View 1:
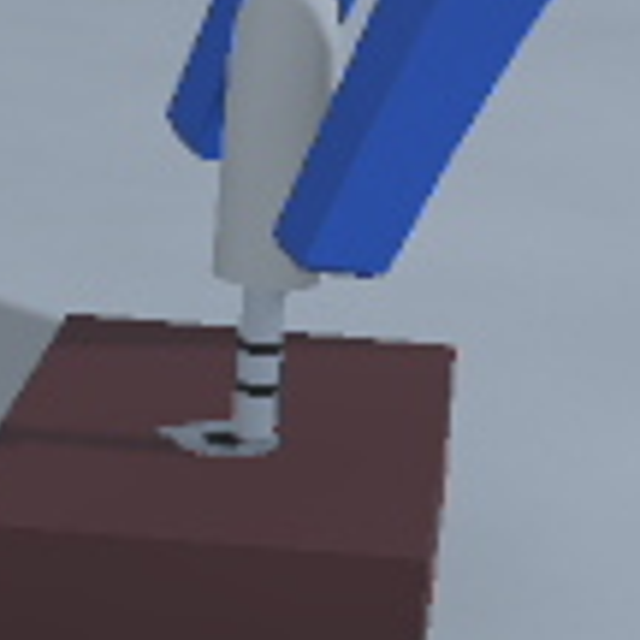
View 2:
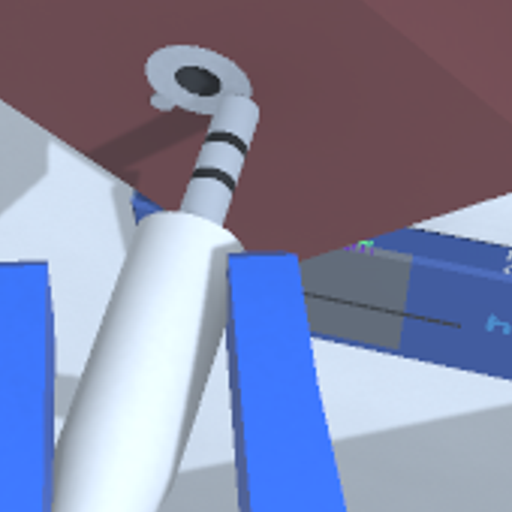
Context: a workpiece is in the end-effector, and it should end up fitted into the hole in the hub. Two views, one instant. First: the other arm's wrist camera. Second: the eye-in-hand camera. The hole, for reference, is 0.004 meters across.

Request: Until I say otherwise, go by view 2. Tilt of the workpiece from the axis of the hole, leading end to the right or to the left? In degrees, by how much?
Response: right, 1 deg
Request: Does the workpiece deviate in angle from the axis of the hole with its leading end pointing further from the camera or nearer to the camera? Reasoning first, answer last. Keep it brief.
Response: If it were straight, the workpiece would be seen about 56° from end-on
It's seen about 54° from end-on
Its tail end leans 56 - 54 = 2° nearer to the camera, so its leading end points further from the camera
Answer: further
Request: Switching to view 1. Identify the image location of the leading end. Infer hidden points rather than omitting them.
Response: [251, 438]
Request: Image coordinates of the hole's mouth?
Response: [226, 438]
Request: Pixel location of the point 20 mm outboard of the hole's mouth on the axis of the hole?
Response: [236, 210]
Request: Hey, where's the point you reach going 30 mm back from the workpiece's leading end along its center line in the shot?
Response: [283, 83]
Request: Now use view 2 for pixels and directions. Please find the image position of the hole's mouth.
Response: [198, 81]
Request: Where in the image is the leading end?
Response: [240, 104]
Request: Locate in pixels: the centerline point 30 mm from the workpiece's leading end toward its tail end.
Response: [127, 427]
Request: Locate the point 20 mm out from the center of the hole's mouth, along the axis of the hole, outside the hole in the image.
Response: [127, 292]
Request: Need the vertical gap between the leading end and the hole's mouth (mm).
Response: 1.3 mm
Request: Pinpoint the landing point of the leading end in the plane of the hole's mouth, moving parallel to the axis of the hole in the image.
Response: [244, 91]
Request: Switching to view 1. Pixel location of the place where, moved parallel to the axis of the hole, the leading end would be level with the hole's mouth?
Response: [251, 452]
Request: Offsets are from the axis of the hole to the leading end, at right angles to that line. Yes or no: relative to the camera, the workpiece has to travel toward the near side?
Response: No
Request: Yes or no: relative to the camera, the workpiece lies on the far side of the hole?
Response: No
